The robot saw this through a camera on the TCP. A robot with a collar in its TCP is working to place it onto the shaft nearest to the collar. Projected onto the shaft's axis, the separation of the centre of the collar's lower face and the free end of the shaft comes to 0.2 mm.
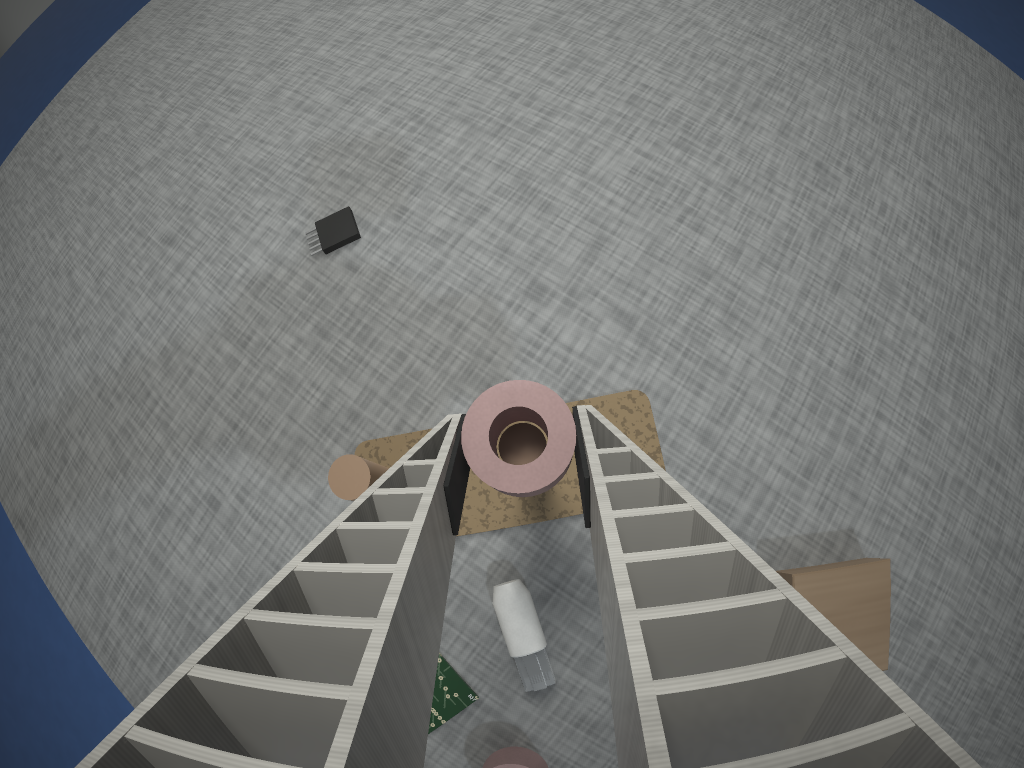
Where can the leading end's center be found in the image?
[522, 446]
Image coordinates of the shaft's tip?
[522, 446]
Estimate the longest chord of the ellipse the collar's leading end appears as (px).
101 px
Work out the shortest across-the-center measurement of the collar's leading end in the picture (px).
99 px
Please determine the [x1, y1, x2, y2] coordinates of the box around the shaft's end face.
[498, 422, 546, 470]
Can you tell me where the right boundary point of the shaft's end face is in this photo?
[546, 446]
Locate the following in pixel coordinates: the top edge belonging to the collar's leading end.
[522, 397]
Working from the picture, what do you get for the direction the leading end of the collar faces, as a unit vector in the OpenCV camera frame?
[0.07, 0.26, 0.96]
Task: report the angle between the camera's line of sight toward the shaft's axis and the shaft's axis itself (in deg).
9°
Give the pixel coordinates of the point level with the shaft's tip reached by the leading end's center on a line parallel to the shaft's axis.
[522, 446]
